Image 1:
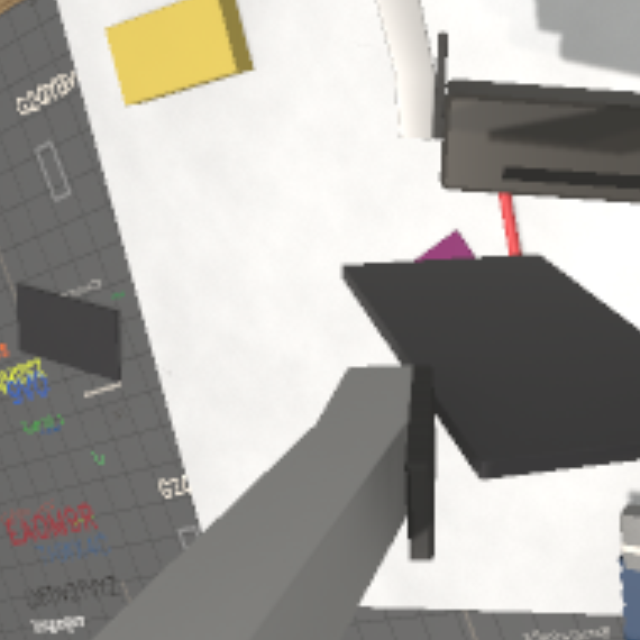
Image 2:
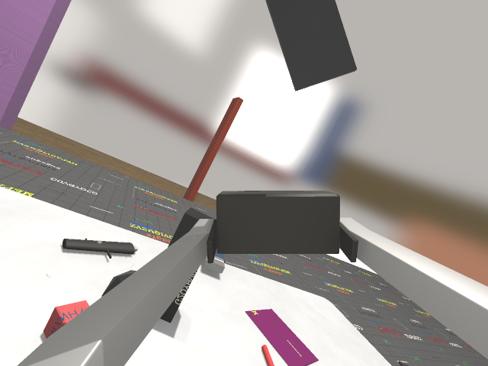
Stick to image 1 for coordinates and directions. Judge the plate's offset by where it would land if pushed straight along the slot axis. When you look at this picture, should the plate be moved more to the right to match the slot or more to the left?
right
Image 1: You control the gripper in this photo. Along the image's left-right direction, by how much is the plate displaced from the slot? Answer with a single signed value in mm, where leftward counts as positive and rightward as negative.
+31.6 mm
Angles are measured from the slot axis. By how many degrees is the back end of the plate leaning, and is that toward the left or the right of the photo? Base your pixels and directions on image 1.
18°, toward the right.
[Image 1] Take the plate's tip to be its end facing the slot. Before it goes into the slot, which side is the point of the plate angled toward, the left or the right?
It's angled toward the left.
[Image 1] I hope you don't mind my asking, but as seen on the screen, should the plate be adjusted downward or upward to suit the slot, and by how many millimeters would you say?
Upward, 2.2 mm
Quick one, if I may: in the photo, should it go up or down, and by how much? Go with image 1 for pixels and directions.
Up, 2.2 mm
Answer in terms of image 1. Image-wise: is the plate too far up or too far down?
Too far down
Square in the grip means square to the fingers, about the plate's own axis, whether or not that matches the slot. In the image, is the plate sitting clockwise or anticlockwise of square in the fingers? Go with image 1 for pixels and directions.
clockwise
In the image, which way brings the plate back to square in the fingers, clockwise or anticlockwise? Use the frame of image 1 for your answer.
anticlockwise
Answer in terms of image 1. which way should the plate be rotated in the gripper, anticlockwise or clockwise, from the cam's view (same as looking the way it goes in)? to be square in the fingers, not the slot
anticlockwise
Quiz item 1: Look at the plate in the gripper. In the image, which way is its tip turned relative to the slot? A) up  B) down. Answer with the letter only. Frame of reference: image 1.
A
